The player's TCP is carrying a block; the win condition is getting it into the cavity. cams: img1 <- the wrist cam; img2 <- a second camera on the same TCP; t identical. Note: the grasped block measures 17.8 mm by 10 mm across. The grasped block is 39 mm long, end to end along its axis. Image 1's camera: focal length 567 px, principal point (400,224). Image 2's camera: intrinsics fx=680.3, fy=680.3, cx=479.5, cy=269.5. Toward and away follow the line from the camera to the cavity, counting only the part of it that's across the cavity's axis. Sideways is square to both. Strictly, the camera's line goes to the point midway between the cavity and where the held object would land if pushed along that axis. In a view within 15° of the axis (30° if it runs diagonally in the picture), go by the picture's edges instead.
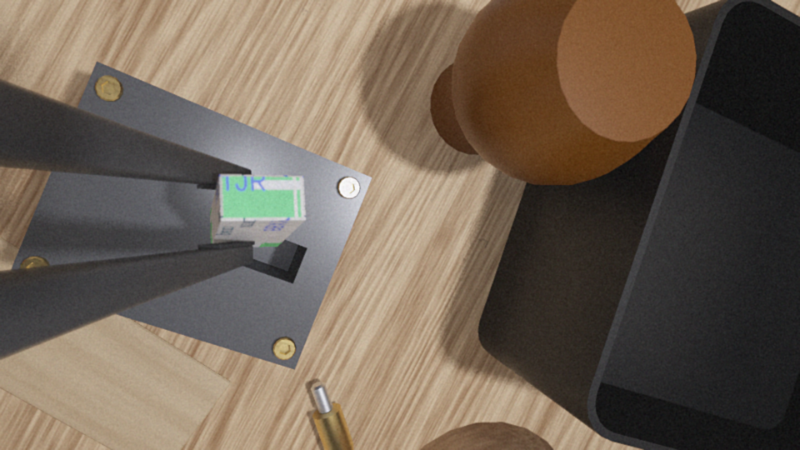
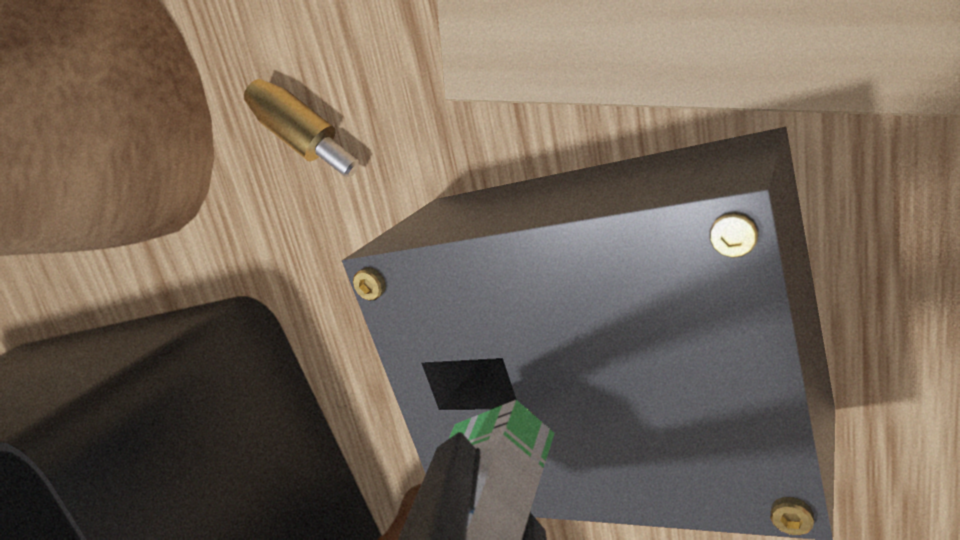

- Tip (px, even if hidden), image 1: (244,229)
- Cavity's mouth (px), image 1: (269,254)
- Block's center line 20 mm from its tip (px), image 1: (252,215)
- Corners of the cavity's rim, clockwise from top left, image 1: (244,224), (307,247), (293,283), (230,261)
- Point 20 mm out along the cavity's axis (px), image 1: (272,265)
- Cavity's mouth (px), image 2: (469,385)
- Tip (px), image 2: (503,426)
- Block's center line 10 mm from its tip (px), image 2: (486,472)
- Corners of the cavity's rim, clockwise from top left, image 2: (420,362), (502,357), (520,409), (438,410)
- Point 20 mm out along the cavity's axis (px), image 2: (418,446)
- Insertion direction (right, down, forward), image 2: [0.43, -0.40, 0.81]
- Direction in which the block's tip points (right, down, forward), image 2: [0.33, -0.65, 0.68]
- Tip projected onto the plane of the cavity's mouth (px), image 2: (518,405)
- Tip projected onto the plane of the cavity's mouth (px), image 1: (244,227)
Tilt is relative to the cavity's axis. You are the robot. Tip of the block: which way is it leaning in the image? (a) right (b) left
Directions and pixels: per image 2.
b
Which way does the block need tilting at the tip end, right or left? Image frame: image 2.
Right
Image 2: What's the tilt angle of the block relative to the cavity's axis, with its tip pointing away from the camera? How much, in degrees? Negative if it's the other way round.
-12
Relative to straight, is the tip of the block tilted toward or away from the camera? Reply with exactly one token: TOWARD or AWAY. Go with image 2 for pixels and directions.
TOWARD
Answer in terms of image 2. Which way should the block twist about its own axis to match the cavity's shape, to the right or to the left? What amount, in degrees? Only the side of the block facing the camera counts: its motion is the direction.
Right, 22°
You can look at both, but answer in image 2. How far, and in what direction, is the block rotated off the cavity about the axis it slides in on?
22 degrees counterclockwise
